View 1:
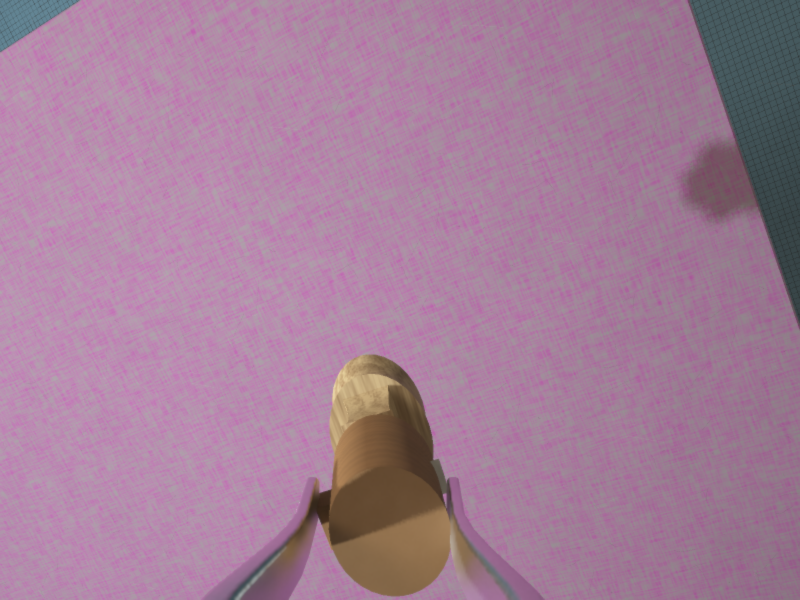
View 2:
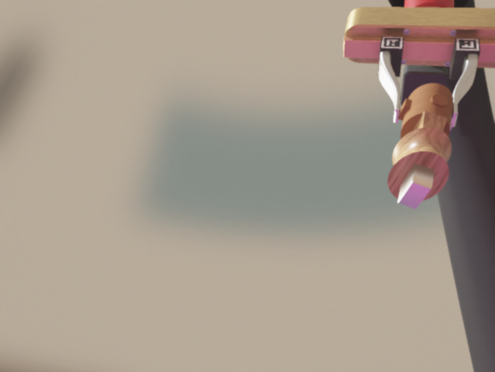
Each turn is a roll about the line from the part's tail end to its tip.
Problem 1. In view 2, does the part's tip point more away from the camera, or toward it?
Toward
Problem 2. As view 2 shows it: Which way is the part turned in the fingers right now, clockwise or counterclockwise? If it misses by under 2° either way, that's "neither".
Clockwise
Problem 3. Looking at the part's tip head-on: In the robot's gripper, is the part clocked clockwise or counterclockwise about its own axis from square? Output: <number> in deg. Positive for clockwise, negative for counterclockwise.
+17
